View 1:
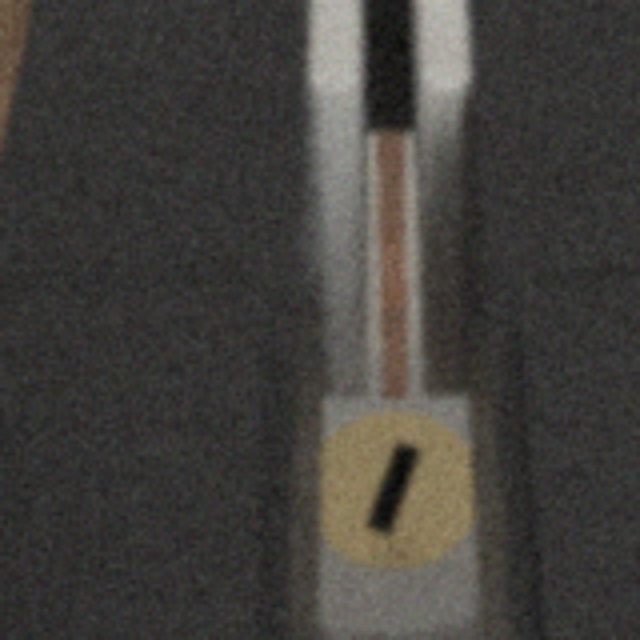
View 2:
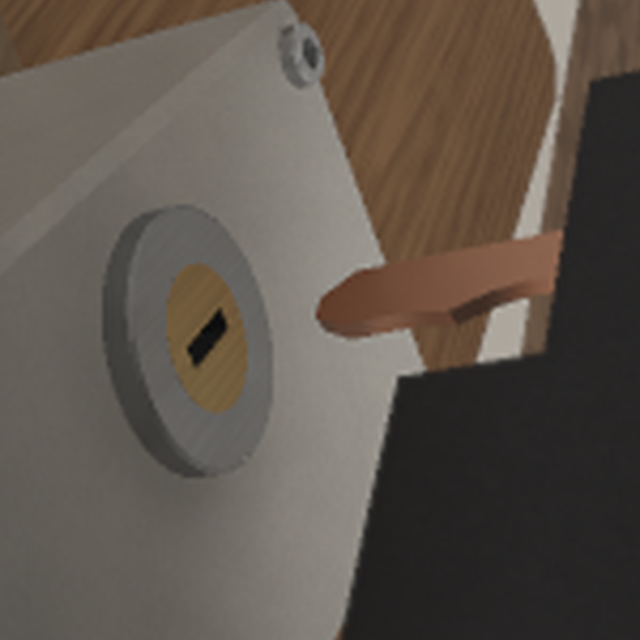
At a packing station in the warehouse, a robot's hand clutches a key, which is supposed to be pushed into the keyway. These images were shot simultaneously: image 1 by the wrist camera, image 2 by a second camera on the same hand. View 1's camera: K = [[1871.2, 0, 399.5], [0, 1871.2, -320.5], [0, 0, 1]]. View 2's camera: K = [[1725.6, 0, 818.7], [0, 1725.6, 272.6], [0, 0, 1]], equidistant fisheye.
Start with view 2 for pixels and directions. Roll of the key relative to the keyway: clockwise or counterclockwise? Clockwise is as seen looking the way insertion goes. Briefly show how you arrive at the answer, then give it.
Across its tip, its midline runs from (317, 307) to (326, 321)
Matched to the keyway, that would run from (318, 304) to (325, 323)
So it's rolled about 19° counterclockwise
Answer: counterclockwise
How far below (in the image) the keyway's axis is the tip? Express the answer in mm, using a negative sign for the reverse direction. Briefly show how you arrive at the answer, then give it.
Tip at (322, 314), keyway at (207, 338)
Gap along the axis ≈ 11.5 mm
Pushed straight in, it lands at (210, 335)
Its miss has a component of 1.8 px toward the top of the picture
Scale that way ≈ 11.41 px/mm
Offset = 1.8 / 11.41 = 0.2 mm
Answer: -0.2
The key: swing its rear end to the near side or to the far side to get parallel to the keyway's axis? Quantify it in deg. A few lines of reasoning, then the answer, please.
Tip at (322, 314)
20 mm back along its center line: (536, 273)
If it were straight, that would be at (536, 273)
The difference has a component of 0.0 px to the far side
At about 4.23 px/mm, that's 0.0 / 4.23 = 0.0 mm
Its rear end leans asin(0.0 / 20) = 0° that way
Answer: 0 degrees
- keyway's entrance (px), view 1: (393, 487)
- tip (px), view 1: (395, 385)
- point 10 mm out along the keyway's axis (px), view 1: (392, 404)
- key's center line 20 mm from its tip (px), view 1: (391, 196)
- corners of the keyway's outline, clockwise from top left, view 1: (395, 440), (423, 448), (391, 536), (363, 528)
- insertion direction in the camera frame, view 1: [0.01, 0.84, 0.55]
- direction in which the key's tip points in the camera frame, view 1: [0.01, 0.84, 0.55]
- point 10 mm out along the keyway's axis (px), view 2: (304, 319)
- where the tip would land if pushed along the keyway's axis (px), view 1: (396, 481)
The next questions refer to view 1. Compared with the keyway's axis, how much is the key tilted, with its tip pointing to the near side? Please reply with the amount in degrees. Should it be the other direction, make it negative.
0
